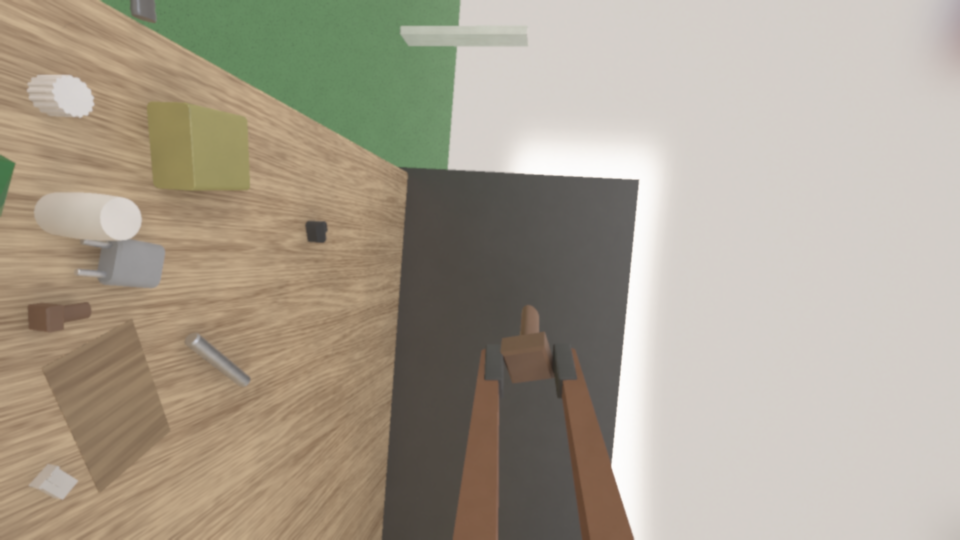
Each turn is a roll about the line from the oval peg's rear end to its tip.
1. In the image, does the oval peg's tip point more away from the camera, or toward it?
away
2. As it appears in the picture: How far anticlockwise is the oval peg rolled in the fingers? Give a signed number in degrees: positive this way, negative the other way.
+15
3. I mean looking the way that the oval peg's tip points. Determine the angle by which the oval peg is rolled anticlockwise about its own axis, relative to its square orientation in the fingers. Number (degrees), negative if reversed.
+15
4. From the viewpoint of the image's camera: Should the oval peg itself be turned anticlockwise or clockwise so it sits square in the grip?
clockwise
